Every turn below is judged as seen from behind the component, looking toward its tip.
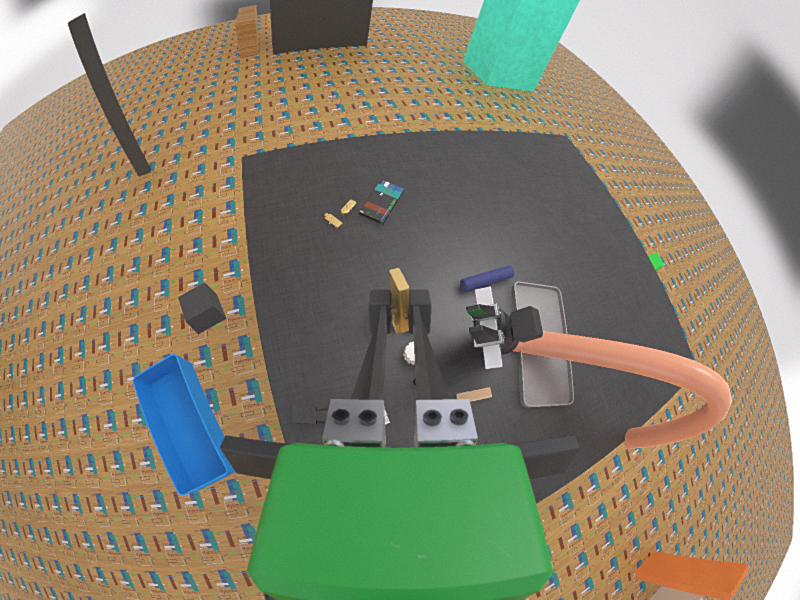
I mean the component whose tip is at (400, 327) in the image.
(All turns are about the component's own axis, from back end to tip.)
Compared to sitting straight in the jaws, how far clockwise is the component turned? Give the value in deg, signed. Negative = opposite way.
-20
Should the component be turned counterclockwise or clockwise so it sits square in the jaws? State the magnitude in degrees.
Clockwise, 20°
